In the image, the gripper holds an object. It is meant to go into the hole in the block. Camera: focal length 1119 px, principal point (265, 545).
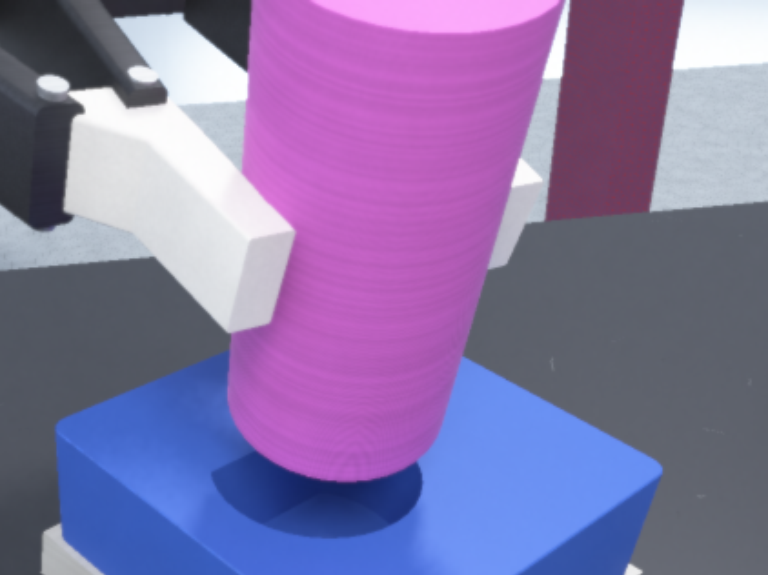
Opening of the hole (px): (316, 469)
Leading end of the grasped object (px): (335, 397)
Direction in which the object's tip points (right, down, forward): [-0.07, 0.59, 0.80]
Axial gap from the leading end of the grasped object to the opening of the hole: 16 mm
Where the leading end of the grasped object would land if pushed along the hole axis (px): (326, 467)
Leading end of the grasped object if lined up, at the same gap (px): (325, 399)

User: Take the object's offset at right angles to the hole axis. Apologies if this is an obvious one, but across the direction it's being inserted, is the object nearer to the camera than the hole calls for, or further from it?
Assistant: further

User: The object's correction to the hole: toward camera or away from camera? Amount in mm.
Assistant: Toward camera, 1 mm.

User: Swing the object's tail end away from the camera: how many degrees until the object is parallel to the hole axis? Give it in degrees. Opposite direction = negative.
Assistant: +13

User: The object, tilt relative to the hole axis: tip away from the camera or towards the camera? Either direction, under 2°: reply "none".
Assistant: Away

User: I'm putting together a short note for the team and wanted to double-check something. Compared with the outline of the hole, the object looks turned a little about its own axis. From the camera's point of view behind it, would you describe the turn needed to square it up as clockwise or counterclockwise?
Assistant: Counterclockwise

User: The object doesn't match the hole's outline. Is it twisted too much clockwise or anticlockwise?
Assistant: clockwise

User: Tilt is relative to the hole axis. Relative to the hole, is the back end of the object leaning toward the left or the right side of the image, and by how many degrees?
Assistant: Toward the right side, 2 degrees

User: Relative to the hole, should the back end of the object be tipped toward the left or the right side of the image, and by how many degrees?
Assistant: Toward the left side, 2 degrees
